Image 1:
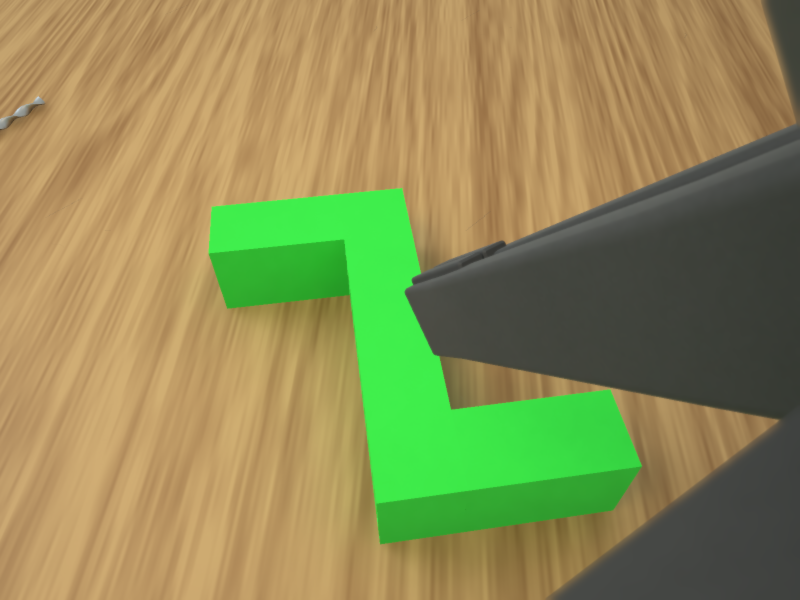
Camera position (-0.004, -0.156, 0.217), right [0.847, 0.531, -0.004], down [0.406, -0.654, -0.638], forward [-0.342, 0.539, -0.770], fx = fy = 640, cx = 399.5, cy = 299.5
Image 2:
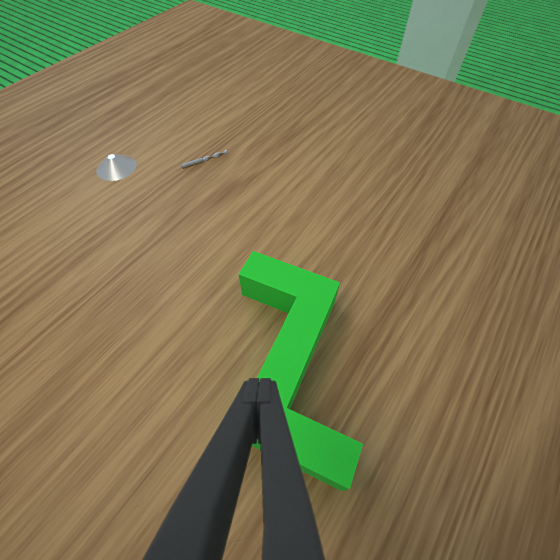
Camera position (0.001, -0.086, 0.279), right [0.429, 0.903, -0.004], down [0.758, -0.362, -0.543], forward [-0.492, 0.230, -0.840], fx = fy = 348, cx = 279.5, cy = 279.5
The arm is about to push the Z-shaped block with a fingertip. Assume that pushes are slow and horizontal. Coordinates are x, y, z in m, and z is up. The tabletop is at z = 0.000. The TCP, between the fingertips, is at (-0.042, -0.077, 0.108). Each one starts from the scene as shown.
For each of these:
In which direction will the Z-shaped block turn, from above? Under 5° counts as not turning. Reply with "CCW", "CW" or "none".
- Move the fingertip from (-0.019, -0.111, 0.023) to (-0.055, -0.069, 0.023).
none
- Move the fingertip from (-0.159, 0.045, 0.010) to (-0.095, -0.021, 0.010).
none
